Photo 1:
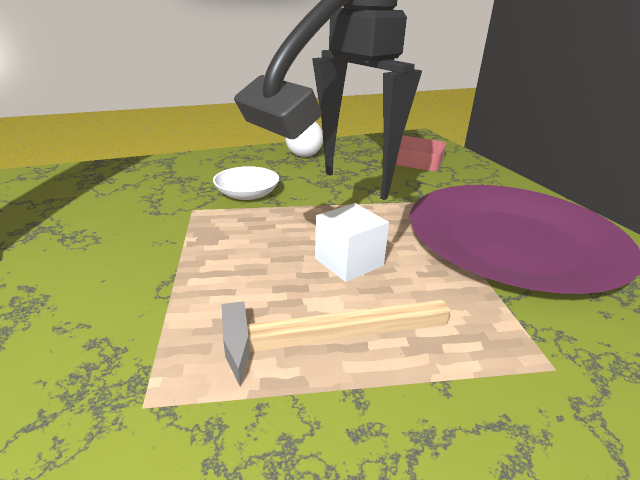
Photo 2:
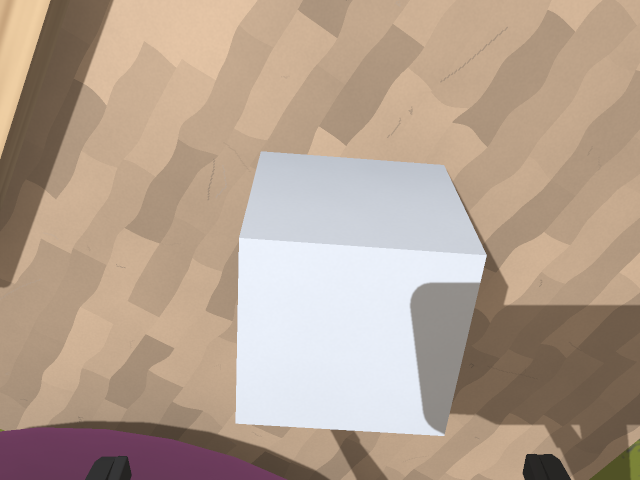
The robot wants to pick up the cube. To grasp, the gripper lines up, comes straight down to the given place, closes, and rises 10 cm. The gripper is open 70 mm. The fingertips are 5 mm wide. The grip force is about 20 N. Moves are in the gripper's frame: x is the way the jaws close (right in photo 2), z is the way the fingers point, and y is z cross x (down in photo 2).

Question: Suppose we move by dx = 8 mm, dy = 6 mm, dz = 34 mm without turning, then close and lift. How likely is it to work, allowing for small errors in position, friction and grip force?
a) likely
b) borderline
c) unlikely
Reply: c
